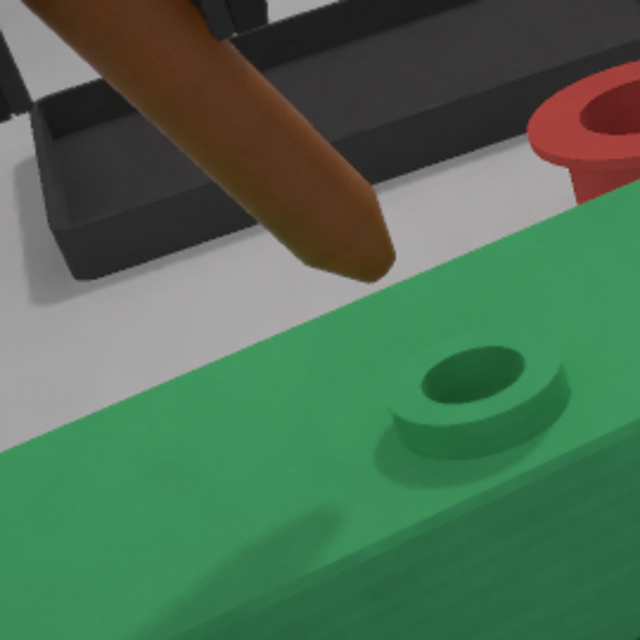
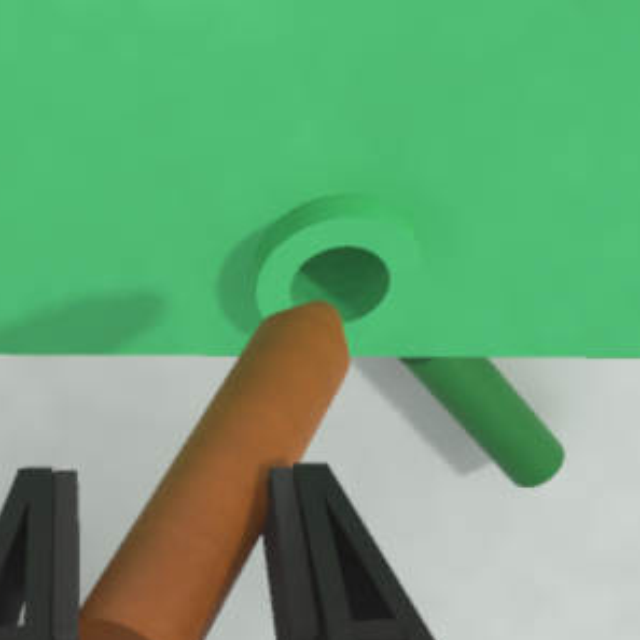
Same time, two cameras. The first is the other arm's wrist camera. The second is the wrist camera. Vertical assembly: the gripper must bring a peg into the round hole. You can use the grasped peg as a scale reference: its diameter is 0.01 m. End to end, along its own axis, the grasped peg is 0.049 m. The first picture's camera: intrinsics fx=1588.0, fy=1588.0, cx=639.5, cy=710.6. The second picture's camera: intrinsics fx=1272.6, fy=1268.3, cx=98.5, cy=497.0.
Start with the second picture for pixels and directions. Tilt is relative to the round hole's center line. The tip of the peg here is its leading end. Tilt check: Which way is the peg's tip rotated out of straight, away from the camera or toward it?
The tip is rotated 10° away from the camera.
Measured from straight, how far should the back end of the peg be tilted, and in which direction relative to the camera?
10°, away from the camera
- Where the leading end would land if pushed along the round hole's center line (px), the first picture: x=414, y=371
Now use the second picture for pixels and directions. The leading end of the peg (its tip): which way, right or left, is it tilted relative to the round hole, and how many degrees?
Right, 25°
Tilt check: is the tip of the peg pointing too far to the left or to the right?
right
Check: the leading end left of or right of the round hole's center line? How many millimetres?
Left, 2.6 mm
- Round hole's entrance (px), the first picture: x=473, y=374
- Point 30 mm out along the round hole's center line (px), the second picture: x=381, y=483
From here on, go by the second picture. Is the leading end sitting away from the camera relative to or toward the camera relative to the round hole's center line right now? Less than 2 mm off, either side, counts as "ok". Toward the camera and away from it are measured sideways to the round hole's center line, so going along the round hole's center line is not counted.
Toward
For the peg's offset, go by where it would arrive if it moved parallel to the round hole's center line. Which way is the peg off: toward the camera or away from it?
Toward the camera, 6.7 mm.
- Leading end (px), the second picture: x=321, y=318
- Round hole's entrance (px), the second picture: x=339, y=286
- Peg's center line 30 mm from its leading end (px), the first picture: x=147, y=41
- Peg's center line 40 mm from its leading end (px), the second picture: x=163, y=588
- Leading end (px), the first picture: x=379, y=266
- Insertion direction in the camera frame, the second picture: [-0.01, -0.75, 0.66]
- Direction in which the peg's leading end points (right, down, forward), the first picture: [0.57, 0.47, 0.68]
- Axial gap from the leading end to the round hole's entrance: 12.2 mm
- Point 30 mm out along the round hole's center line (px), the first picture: x=386, y=88
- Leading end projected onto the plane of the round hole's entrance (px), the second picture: x=307, y=245
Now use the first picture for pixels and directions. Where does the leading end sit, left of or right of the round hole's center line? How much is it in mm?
Left, 5.7 mm
